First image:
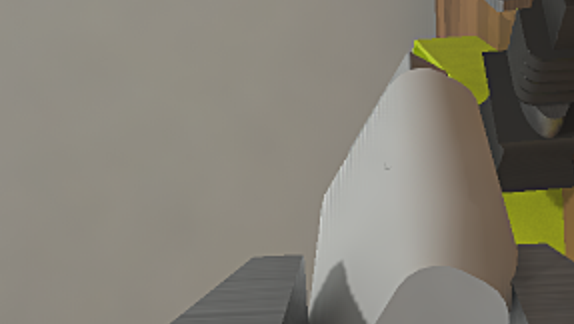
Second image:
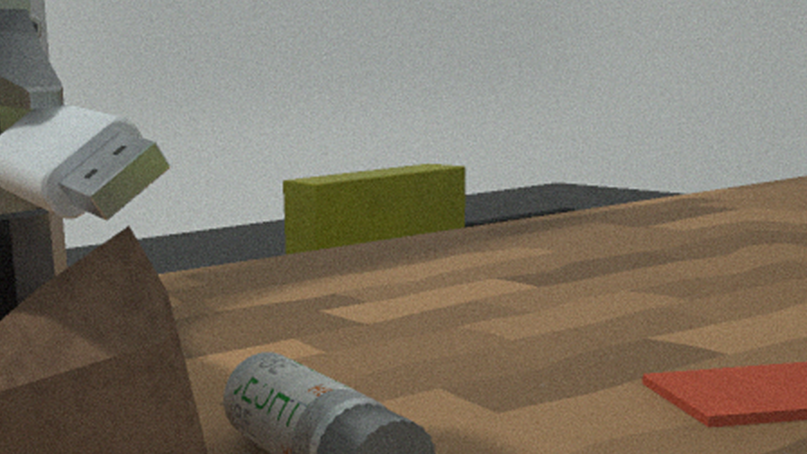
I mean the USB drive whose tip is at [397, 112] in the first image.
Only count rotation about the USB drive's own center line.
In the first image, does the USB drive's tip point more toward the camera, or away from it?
away

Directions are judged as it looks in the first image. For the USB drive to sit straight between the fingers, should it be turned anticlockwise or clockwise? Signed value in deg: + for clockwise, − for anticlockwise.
-32
